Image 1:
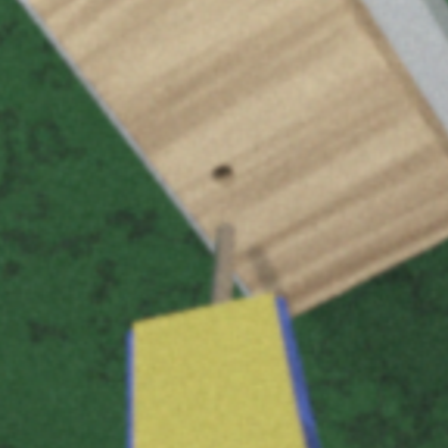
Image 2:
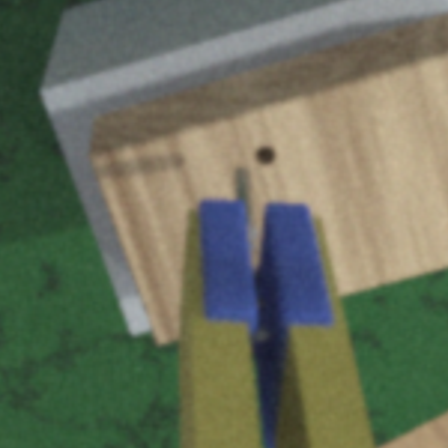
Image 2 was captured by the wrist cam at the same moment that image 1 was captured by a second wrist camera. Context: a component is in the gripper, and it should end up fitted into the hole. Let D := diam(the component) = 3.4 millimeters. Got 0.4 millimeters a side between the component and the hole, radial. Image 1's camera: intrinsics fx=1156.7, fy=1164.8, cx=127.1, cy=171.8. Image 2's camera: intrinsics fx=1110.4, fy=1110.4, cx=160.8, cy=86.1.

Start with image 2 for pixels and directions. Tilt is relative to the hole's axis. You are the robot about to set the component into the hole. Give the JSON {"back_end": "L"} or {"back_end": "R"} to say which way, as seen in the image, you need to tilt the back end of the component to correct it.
{"back_end": "R"}
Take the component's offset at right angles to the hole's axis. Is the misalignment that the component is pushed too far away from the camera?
No
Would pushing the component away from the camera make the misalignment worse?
No
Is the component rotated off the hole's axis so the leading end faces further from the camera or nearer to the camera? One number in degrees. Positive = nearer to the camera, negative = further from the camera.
-1.4
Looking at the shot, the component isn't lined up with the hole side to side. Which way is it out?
Left
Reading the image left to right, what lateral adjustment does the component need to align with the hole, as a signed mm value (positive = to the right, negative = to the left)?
+5 mm
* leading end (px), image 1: (226, 229)
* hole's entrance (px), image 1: (223, 175)
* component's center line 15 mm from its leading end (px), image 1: (222, 280)
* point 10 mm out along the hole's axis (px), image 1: (221, 203)
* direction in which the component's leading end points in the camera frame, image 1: [0.11, -0.49, 0.86]
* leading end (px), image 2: (241, 174)
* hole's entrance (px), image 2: (265, 155)
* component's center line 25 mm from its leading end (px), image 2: (247, 237)
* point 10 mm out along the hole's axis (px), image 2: (270, 178)
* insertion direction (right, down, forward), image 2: [0.00, -0.34, 0.94]
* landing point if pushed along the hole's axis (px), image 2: (237, 152)
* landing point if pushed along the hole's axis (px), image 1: (227, 201)
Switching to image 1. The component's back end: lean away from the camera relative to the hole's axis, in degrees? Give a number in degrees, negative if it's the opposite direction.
2.1
